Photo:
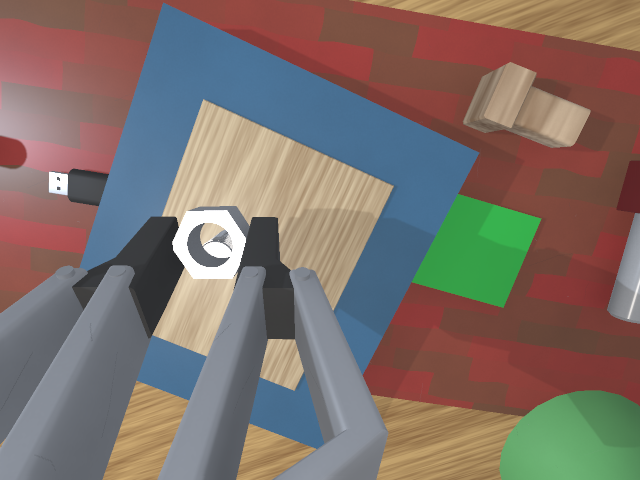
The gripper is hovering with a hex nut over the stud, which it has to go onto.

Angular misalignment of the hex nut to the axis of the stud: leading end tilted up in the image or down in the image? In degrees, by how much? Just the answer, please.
0°
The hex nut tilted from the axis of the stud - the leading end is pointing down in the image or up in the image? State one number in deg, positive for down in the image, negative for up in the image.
0
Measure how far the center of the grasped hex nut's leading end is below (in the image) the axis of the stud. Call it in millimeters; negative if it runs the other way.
-9.7
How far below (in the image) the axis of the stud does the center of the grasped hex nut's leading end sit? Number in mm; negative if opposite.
-9.7
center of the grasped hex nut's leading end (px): (220, 237)
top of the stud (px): (216, 258)
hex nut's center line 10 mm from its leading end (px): (213, 243)
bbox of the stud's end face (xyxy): [198, 242, 233, 275]
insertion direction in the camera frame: [0.00, -0.21, 0.98]
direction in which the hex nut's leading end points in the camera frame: [0.04, -0.21, 0.98]
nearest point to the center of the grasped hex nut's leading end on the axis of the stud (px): (214, 260)
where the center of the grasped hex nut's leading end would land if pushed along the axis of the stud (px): (222, 236)
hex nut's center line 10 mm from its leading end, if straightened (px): (214, 243)
